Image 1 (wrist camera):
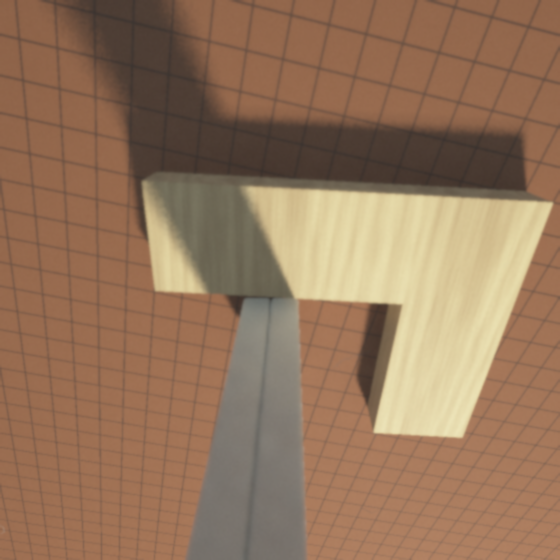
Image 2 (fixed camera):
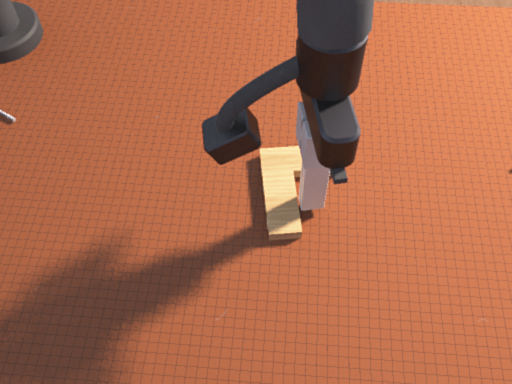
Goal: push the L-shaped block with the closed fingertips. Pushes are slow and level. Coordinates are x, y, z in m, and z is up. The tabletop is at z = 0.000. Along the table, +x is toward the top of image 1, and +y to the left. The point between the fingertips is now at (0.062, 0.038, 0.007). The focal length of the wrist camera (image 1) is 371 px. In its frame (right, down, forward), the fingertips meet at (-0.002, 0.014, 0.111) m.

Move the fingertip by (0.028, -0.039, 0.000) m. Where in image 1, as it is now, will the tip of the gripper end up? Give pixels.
(420, 241)

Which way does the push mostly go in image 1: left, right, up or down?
right

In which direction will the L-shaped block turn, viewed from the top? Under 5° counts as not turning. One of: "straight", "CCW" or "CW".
CW
